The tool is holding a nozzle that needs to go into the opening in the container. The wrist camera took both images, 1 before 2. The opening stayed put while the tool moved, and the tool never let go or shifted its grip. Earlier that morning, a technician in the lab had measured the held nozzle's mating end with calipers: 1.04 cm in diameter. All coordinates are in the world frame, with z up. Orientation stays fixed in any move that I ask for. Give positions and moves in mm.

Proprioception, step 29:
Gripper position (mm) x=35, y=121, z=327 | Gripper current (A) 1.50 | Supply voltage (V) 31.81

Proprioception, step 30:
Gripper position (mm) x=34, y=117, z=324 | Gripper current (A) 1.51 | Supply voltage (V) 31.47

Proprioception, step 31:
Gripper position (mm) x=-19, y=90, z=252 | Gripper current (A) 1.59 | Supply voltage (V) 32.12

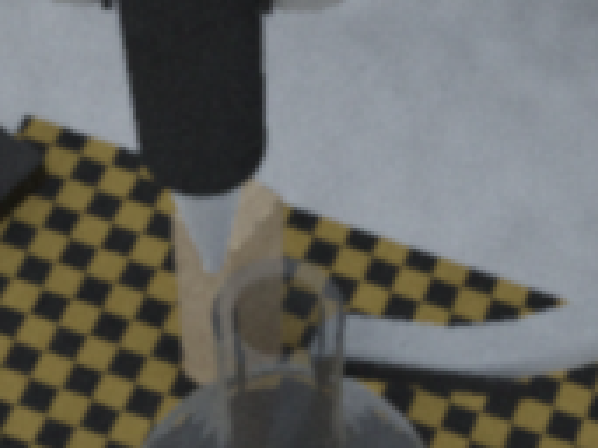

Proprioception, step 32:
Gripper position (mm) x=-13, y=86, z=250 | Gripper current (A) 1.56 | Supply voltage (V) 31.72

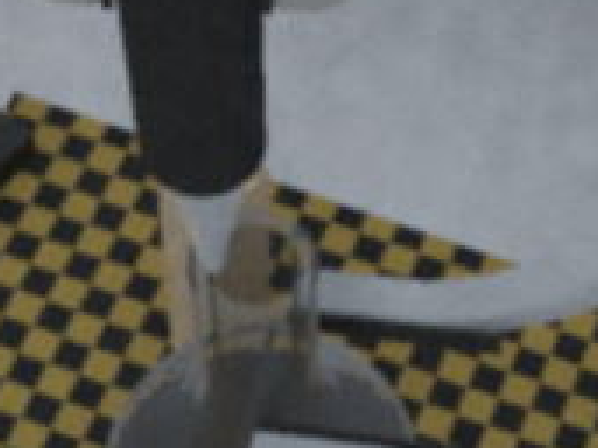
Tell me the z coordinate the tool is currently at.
250

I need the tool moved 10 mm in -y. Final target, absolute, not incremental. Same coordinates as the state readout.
x=-13, y=76, z=250
